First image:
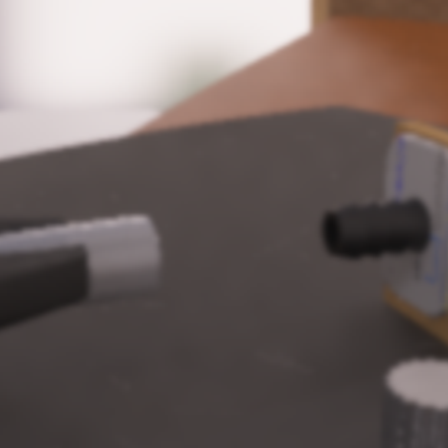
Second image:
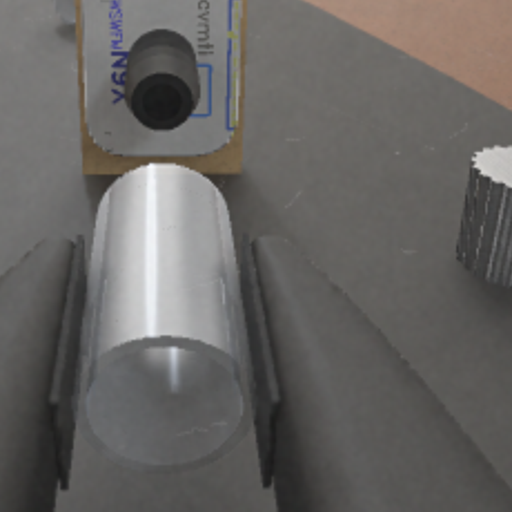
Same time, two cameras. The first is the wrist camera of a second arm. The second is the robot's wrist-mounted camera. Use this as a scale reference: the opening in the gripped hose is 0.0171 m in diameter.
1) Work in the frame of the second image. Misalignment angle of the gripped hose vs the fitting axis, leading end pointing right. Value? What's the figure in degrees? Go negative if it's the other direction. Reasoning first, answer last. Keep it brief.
Leading end at (162, 223)
30 mm back along its center line: (164, 344)
If it were straight, that would be at (164, 344)
The difference has a component of 0.0 px left
At about 8.36 px/mm, that's 0.0 / 8.36 = 0.0 mm
Its rear end leans asin(0.0 / 30) = 0° that way
Final answer: 0

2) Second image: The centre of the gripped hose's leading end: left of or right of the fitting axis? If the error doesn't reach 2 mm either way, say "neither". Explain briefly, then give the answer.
Leading end at (162, 223), fitting at (162, 102)
Gap along the axis ≈ 52.4 mm
Pushed straight on, it lands at (162, 102)
Its miss has a component of 0.0 px right
Scale that way ≈ 4.8 px/mm
Offset = 0.0 / 4.8 = 0.0 mm
Final answer: neither

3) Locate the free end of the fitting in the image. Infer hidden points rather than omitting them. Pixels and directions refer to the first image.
(332, 233)

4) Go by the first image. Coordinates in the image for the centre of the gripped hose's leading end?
(149, 255)

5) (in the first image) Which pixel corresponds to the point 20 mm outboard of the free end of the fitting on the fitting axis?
(265, 240)

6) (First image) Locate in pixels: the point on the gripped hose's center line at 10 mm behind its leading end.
(111, 260)

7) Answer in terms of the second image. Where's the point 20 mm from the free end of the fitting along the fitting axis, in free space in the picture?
(162, 139)

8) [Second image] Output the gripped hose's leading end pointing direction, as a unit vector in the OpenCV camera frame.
[-0.02, -0.46, 0.89]

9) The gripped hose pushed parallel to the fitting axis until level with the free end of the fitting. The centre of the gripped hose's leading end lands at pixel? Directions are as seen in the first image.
(332, 233)
